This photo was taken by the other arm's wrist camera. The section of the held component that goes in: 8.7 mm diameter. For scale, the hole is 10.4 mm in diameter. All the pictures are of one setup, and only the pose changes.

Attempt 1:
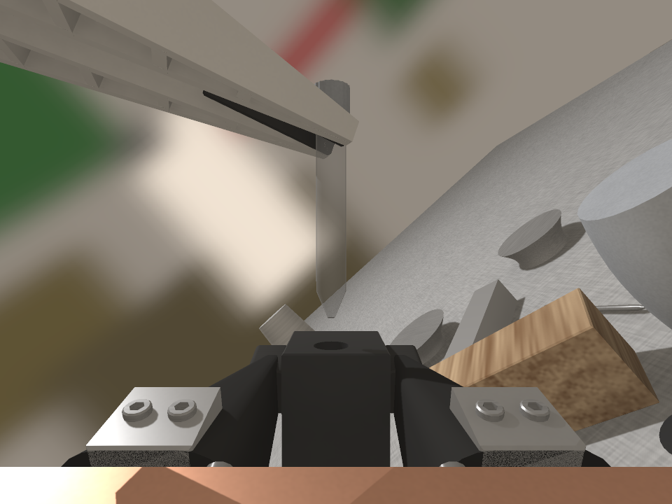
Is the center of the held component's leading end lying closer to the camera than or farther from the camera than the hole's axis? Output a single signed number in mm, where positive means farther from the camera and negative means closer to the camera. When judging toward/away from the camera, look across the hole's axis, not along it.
0
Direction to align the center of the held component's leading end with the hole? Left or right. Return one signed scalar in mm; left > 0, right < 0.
0
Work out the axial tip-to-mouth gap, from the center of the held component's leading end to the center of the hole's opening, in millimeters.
8 mm

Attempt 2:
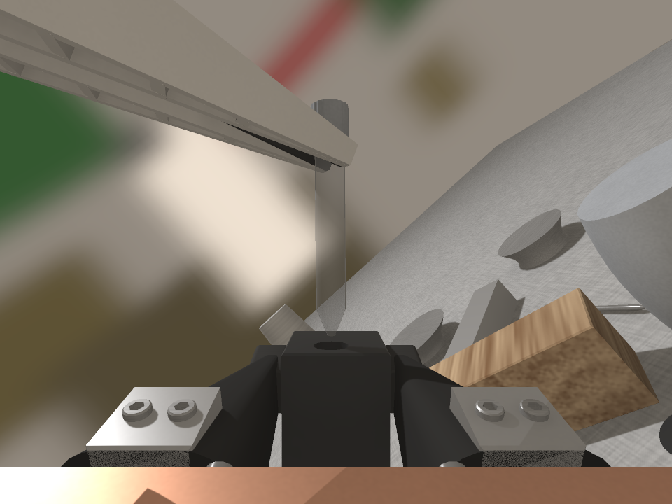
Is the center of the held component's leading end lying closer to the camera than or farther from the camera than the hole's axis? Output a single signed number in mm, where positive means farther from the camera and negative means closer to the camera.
0
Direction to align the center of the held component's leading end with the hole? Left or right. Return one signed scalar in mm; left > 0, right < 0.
0
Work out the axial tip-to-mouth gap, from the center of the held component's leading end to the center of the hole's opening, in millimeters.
3 mm

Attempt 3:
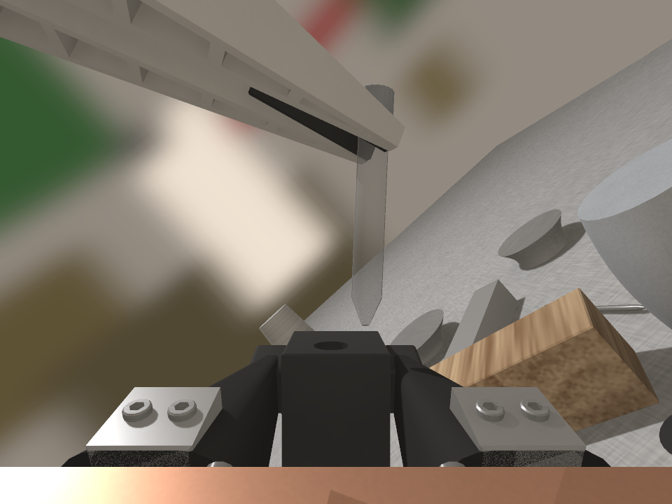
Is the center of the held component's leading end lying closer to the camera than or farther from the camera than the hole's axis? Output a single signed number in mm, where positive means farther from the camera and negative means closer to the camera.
-2
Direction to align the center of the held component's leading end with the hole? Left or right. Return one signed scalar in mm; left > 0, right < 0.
10
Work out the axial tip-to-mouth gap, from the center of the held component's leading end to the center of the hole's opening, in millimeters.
6 mm
